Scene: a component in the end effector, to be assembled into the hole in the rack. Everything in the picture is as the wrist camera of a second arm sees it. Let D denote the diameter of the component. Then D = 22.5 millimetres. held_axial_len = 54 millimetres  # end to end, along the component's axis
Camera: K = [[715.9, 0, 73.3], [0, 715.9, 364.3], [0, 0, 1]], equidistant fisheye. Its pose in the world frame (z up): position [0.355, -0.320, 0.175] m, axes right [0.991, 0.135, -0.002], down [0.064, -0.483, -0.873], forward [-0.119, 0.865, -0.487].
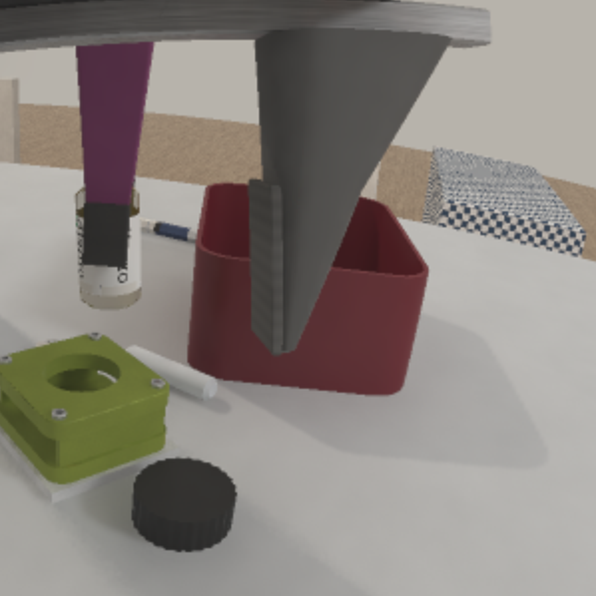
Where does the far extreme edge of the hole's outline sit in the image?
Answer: x=82, y=353
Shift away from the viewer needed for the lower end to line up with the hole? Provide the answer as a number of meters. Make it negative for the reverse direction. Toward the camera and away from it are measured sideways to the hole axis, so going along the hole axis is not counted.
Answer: +0.001
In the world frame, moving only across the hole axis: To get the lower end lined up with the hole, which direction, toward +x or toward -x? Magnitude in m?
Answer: -x, 0.011 m
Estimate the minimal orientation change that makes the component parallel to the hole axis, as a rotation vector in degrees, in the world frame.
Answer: [1, 3, 0]
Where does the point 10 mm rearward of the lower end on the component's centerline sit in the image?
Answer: x=109, y=275
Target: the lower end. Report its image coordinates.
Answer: x=110, y=300
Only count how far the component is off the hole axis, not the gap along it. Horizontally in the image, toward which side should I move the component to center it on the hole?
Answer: The left.
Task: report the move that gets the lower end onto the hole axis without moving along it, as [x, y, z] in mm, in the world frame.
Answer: [-10.6, -0.2, 0.0]
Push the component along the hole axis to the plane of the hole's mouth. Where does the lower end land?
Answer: x=108, y=373
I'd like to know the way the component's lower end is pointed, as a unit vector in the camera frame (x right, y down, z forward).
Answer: [0.05, 0.89, 0.46]
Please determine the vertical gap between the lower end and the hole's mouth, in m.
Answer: 0.031 m
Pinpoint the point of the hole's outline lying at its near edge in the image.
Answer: x=80, y=392
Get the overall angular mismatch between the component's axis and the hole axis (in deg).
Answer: 3 degrees
